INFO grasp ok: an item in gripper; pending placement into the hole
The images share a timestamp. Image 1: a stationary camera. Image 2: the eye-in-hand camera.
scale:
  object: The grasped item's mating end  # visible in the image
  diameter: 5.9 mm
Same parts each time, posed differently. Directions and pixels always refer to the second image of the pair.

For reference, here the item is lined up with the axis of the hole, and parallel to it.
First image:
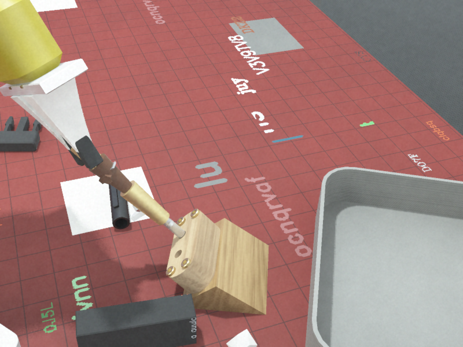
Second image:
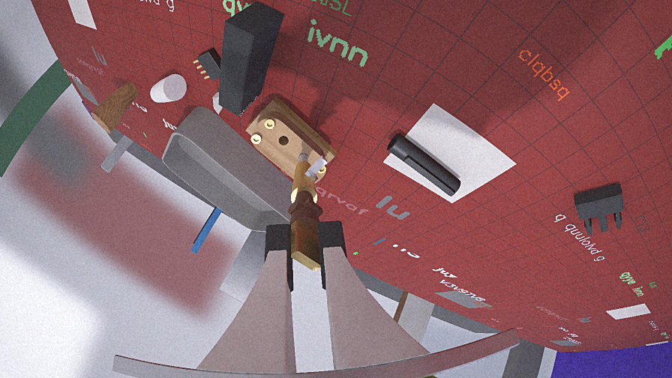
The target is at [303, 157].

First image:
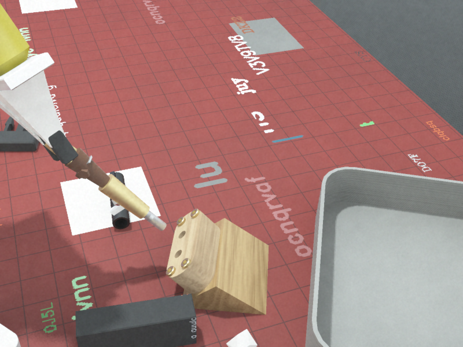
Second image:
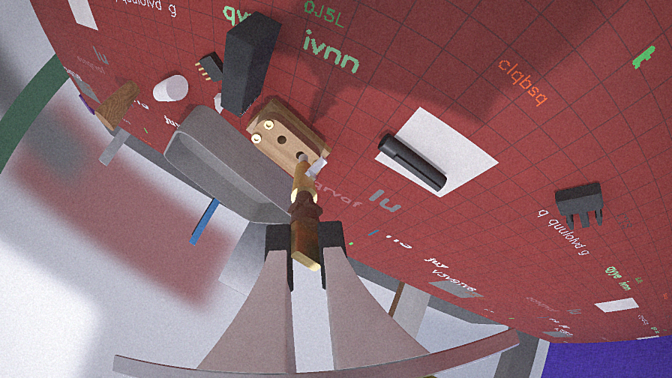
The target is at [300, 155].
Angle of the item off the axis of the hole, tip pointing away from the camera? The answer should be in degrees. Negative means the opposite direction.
2.1
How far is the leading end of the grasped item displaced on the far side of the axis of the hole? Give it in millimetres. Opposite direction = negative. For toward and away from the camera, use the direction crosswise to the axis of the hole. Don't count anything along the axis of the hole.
-4.0
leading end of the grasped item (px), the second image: [303, 157]

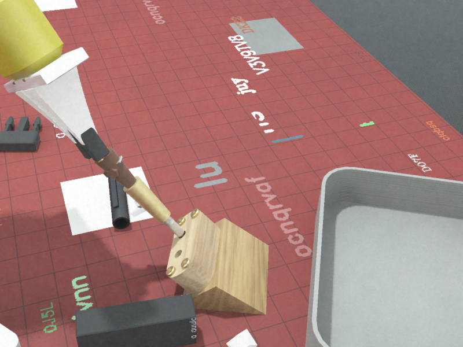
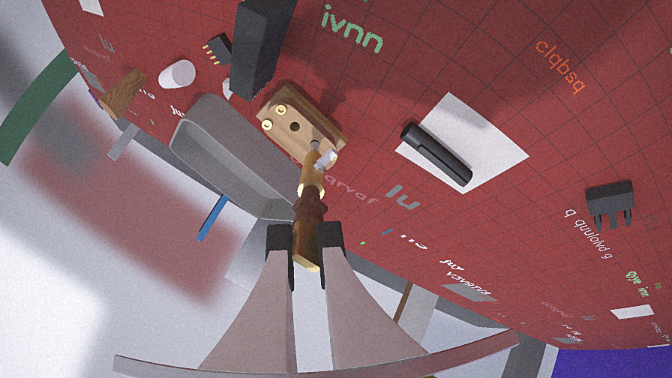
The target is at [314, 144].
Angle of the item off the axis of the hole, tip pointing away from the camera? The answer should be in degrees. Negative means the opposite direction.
-4.0
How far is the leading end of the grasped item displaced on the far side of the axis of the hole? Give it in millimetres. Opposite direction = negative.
0.0
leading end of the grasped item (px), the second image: [314, 145]

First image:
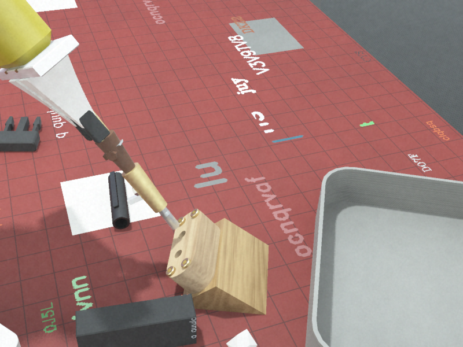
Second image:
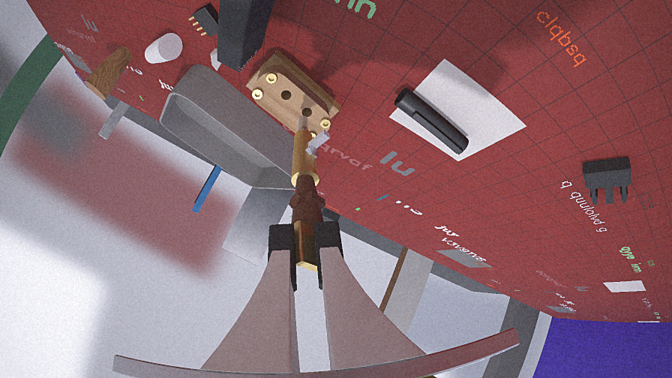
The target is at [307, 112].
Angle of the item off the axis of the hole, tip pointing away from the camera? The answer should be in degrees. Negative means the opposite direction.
-9.9
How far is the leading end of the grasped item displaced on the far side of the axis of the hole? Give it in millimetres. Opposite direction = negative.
1.1
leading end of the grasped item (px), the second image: [302, 119]

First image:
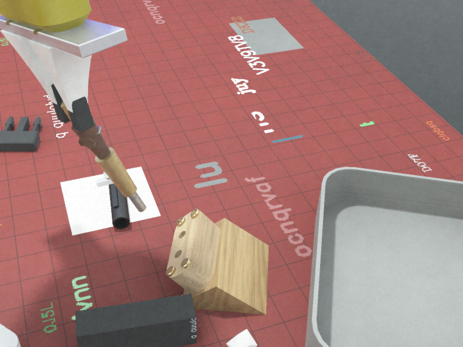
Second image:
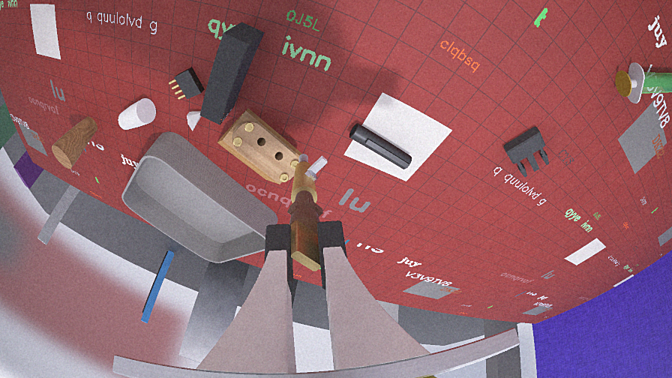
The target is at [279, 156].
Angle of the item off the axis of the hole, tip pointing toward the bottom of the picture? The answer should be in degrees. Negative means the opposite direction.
-10.4
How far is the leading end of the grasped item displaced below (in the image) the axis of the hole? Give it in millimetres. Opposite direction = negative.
-3.1
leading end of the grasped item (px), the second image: [303, 157]
